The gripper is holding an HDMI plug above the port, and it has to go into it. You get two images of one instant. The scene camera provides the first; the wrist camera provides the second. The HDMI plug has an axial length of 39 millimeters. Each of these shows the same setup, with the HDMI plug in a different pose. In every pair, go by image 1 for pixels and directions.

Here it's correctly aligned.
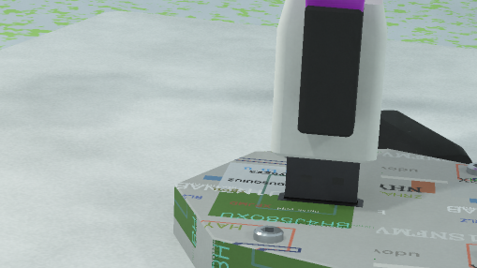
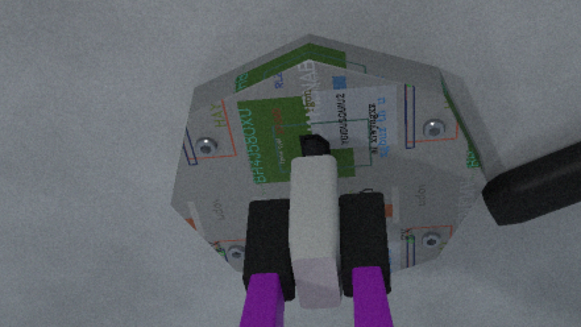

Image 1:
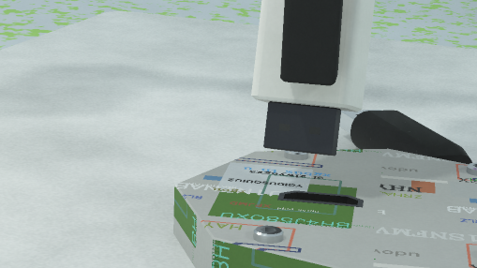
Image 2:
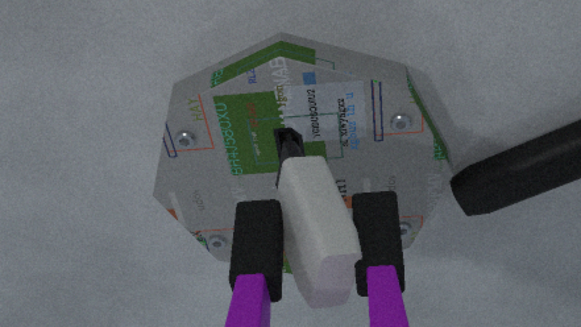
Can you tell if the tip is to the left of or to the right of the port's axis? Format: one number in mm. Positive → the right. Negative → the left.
-4.5
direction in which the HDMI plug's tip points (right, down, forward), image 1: [-0.12, 0.99, 0.07]

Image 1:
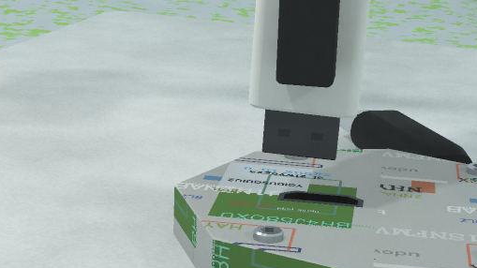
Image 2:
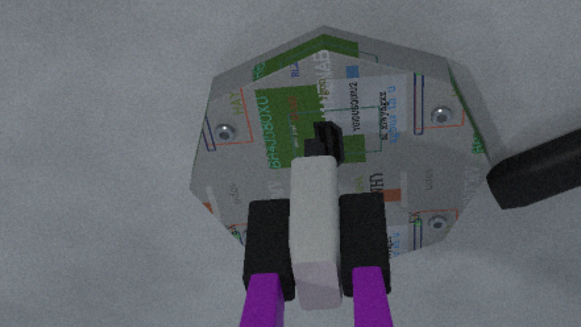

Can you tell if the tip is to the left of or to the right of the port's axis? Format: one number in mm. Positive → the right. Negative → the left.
-4.7
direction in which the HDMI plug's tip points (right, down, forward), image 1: [-0.10, 0.93, 0.35]
